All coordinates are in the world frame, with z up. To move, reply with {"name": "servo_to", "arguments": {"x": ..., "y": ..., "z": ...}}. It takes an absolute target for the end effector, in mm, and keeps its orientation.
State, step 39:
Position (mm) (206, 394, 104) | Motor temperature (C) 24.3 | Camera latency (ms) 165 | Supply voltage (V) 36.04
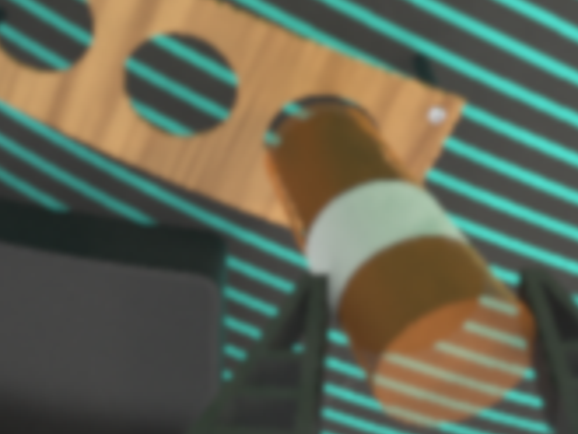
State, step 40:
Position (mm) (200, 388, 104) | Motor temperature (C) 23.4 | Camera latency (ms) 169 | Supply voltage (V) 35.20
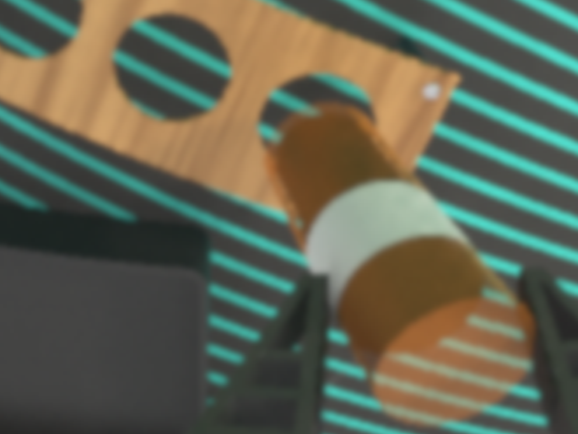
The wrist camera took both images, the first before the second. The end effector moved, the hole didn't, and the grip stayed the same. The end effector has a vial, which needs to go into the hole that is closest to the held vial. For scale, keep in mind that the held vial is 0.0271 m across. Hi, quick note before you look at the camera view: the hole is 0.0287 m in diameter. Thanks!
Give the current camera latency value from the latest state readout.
169 ms
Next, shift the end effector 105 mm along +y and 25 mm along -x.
{"name": "servo_to", "arguments": {"x": 175, "y": 493, "z": 104}}
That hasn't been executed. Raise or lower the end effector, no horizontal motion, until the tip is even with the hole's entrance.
{"name": "servo_to", "arguments": {"x": 200, "y": 388, "z": 92}}
